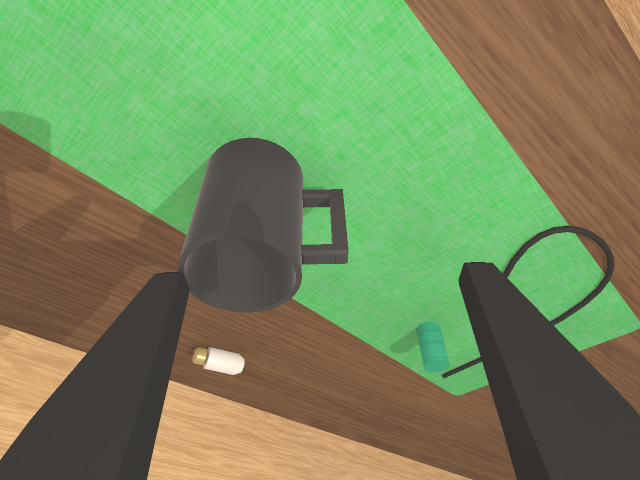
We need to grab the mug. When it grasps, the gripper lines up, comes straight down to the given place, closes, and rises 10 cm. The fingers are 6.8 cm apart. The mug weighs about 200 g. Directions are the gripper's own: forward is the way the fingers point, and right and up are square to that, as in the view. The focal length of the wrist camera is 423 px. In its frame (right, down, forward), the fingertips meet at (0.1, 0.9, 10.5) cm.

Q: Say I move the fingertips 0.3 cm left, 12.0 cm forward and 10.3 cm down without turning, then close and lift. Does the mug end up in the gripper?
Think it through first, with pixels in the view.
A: Open fingertips: (262, 237) and (371, 234)
Their height above the table: 6.3 cm
Way in: clear.
The fingers overlap it by 2.9 cm from their tips.
Width at the pads: 3.1 cm
Once gripped, the pads press on it about 5° from head-on.
Weight: about 200 g
Center of mass: (259, 216), 3.9 cm horizontally from the middle of where it's gripped
The pads can hold that.
Answer: Yes.
